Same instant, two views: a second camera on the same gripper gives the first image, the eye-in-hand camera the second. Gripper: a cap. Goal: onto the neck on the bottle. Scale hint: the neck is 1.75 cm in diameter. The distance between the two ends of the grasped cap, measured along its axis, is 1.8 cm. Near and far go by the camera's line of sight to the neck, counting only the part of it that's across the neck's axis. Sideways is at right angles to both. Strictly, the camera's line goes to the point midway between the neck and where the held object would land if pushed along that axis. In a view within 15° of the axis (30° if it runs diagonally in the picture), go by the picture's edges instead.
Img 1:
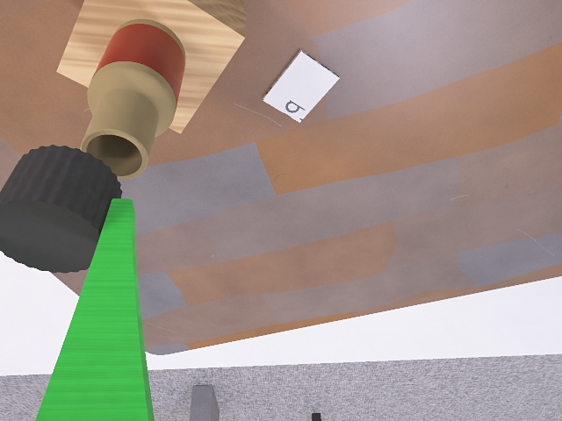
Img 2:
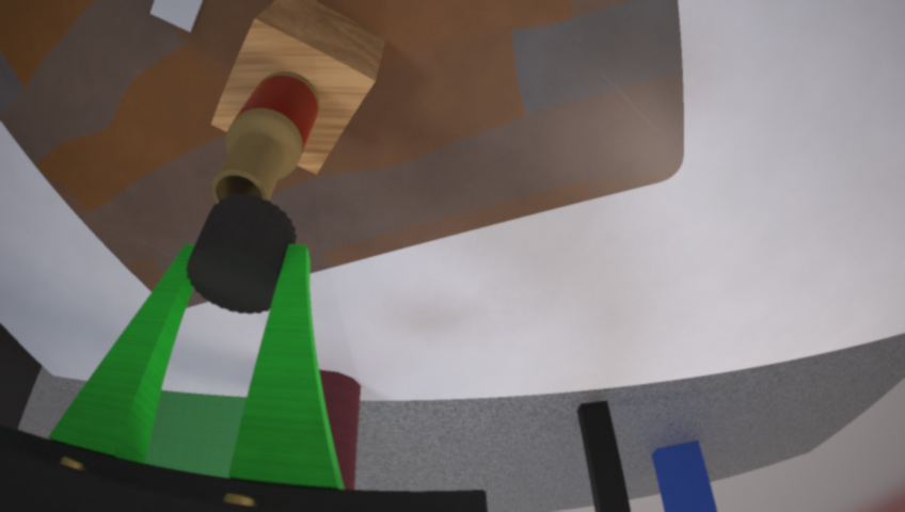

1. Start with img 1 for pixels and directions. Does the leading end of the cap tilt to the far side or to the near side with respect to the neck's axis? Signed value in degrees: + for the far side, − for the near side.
0
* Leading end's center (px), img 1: (70,184)
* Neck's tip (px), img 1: (114,156)
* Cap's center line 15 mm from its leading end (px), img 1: (50,230)
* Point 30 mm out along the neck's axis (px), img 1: (85,241)
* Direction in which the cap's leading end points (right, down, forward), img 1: [-0.03, -0.71, 0.70]
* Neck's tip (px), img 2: (238,195)
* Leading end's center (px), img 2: (251,230)
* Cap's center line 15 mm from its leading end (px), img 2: (236,274)
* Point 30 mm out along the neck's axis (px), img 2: (204,275)
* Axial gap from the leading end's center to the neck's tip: 12.9 mm
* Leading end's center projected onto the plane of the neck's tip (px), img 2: (264,199)
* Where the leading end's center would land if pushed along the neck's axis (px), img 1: (84,151)
